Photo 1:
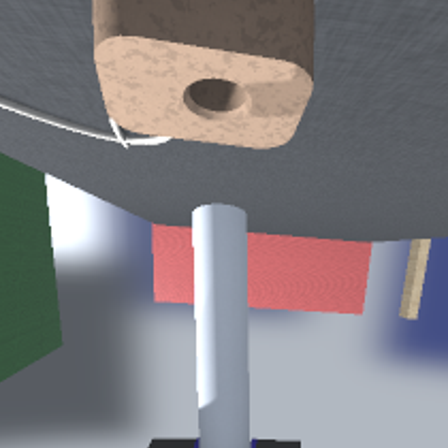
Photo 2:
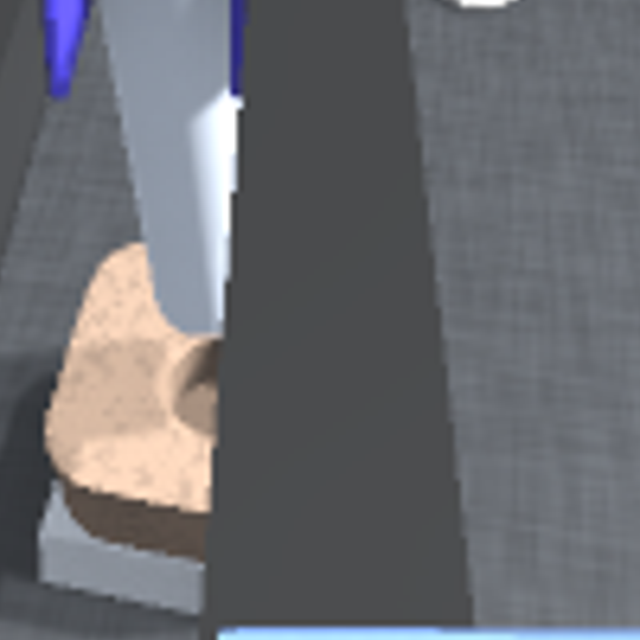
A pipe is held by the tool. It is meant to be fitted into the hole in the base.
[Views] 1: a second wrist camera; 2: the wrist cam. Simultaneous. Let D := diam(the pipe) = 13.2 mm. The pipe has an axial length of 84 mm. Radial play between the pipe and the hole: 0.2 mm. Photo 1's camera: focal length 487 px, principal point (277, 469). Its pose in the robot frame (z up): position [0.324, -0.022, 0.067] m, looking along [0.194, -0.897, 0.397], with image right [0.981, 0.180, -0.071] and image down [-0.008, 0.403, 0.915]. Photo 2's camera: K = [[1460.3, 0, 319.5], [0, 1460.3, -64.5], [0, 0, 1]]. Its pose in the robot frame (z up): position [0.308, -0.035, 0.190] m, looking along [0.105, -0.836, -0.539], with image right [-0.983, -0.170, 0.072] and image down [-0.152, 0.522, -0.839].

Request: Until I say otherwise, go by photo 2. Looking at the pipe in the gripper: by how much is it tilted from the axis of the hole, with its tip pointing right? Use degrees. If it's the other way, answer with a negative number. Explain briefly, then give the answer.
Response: Tip at (208, 286)
50 mm back along its center line: (176, 32)
If it were straight, that would be at (188, 33)
The difference has a component of 12.4 px left
At about 10.59 px/mm, that's 12.4 / 10.59 = 1.2 mm
Its back end leans asin(1.2 / 50) = 1° that way, so its tip points right
Answer: 1
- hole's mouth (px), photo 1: (217, 101)
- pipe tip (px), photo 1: (219, 214)
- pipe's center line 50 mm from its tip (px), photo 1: (224, 418)
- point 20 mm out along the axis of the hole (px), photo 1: (217, 190)
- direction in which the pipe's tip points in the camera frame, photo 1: [-0.01, -0.99, -0.13]
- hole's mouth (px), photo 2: (218, 382)
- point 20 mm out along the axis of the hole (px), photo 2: (213, 312)
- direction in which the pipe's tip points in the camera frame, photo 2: [0.00, 0.66, 0.75]
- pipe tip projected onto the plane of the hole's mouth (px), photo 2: (215, 377)
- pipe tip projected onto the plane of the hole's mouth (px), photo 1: (219, 102)
